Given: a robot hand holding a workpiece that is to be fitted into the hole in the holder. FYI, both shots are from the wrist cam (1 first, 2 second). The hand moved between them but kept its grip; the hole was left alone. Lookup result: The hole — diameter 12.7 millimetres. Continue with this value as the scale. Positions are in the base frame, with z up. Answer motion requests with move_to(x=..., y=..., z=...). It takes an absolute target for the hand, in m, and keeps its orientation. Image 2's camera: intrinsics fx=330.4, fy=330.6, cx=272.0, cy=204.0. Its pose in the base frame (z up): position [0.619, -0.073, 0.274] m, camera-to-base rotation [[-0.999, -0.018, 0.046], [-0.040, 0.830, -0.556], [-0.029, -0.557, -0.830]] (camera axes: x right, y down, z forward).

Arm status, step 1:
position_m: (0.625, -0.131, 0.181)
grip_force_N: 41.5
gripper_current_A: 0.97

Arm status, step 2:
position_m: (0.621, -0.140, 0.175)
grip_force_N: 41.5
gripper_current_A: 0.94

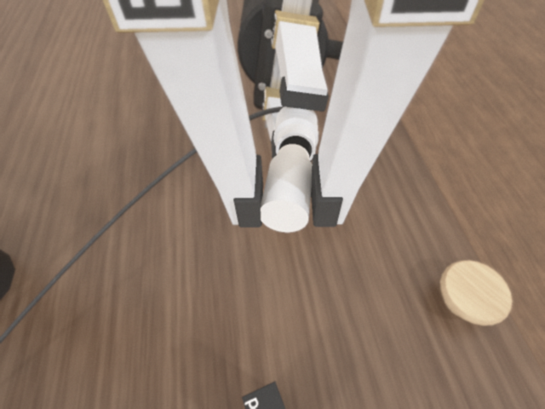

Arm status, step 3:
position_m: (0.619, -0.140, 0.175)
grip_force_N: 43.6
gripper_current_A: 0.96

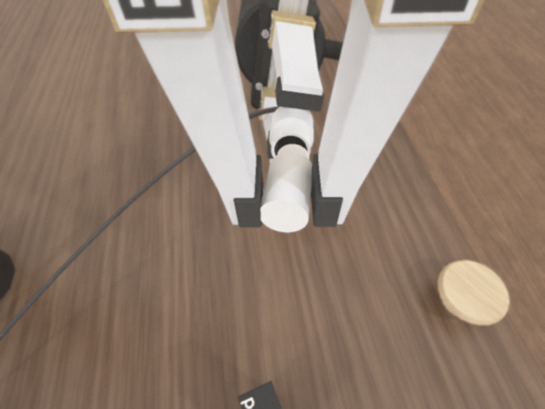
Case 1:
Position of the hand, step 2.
(0.621, -0.140, 0.175)
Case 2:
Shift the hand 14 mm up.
move_to(x=0.619, y=-0.140, z=0.189)
